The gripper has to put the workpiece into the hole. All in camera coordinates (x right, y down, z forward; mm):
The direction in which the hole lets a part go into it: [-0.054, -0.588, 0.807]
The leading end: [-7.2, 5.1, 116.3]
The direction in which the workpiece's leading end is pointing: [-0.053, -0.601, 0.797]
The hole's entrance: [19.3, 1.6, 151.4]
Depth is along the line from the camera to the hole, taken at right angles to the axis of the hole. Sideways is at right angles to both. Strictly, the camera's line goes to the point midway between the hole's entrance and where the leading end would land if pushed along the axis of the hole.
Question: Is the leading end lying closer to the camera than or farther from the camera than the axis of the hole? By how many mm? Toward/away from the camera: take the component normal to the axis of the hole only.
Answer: Closer, 21.6 mm

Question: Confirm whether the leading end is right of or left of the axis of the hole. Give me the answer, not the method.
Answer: Left

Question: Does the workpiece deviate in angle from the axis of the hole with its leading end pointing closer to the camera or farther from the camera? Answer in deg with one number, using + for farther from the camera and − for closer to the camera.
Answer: -1

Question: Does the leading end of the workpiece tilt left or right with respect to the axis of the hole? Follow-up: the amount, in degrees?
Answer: 0 deg
